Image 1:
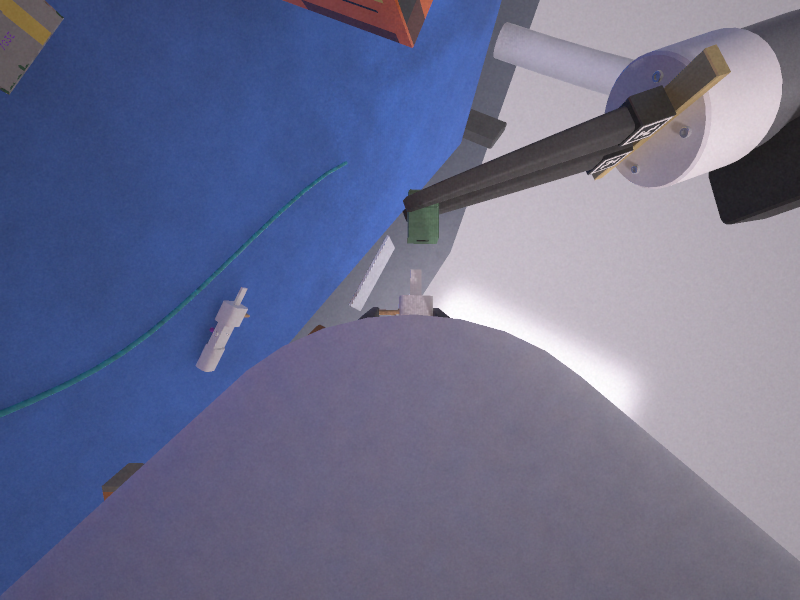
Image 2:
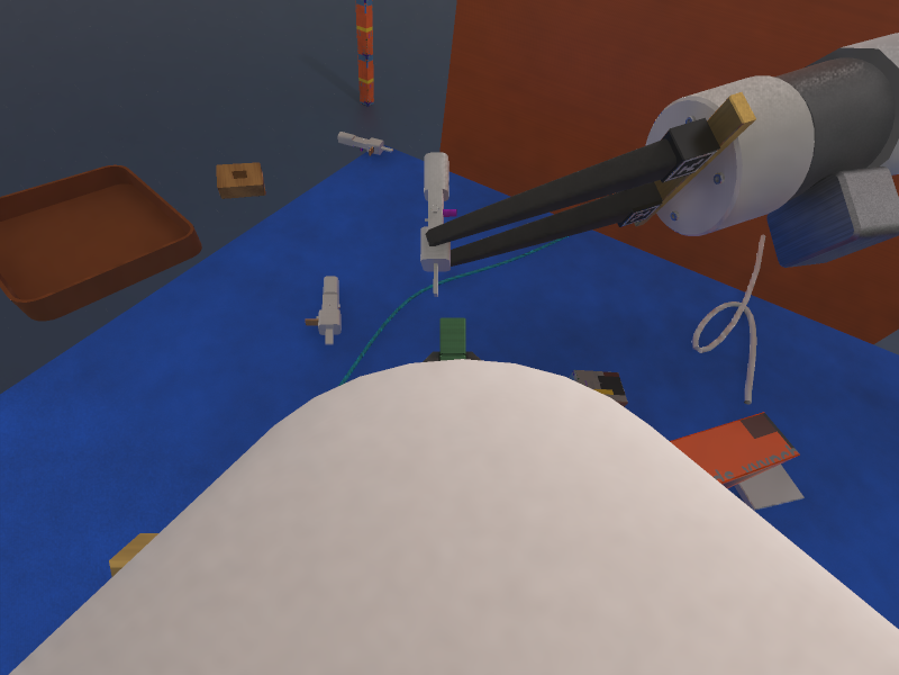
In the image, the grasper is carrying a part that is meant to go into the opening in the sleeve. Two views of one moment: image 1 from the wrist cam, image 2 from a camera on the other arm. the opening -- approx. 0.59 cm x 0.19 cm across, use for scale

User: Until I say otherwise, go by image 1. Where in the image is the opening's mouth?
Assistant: [422, 240]
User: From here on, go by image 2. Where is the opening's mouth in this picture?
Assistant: [452, 321]
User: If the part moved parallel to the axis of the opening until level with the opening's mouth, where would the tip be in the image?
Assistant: [435, 323]
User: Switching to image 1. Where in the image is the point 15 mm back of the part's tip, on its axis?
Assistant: [415, 299]
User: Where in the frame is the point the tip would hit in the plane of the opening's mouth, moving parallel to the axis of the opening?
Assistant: [416, 244]
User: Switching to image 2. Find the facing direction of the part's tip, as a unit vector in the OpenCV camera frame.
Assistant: [0.00, 0.98, -0.18]
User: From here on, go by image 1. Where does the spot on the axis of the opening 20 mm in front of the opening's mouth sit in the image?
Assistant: [422, 281]
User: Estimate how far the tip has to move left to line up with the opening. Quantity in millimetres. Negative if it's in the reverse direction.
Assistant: -3.1
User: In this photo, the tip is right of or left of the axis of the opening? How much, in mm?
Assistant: 3.1 mm left
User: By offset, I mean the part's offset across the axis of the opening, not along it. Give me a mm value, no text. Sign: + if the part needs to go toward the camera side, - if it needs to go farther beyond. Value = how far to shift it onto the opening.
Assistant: 7.2
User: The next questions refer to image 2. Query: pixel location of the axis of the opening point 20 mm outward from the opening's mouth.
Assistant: [452, 277]
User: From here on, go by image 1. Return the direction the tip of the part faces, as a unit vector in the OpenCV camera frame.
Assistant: [0.02, -0.99, 0.13]
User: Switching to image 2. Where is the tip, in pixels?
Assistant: [435, 295]
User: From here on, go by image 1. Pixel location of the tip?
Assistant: [415, 269]
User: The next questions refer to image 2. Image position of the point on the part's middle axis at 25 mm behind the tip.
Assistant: [436, 241]
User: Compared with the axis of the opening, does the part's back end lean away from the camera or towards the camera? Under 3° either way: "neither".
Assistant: neither
